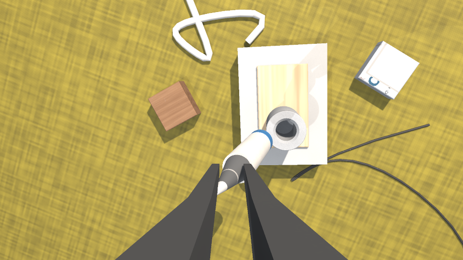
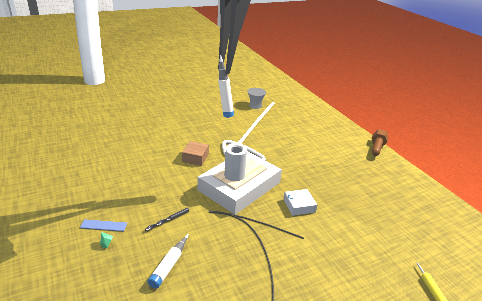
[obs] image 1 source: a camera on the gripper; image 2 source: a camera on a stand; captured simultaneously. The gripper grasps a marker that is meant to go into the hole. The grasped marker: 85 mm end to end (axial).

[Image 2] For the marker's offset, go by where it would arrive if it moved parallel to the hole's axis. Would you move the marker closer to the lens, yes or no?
Yes

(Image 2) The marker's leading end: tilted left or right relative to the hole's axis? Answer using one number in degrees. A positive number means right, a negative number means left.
10

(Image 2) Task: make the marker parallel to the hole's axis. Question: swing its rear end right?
Yes

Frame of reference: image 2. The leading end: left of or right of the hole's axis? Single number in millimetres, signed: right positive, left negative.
-13

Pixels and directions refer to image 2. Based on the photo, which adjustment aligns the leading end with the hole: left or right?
Right

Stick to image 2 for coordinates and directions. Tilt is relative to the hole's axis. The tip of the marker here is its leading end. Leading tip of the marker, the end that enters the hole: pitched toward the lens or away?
Toward the lens
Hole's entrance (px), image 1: x=286, y=131
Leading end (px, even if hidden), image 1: x=260, y=141
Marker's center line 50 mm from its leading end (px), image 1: x=239, y=165
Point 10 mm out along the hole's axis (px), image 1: x=286, y=133
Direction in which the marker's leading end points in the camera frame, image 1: [0.28, -0.20, 0.94]
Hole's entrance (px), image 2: x=236, y=148
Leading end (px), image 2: x=229, y=115
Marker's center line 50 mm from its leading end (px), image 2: x=224, y=81
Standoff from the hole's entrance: 46 mm
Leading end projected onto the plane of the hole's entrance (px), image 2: x=227, y=143
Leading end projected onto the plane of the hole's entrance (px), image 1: x=262, y=130

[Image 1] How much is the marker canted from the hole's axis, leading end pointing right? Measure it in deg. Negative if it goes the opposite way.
10
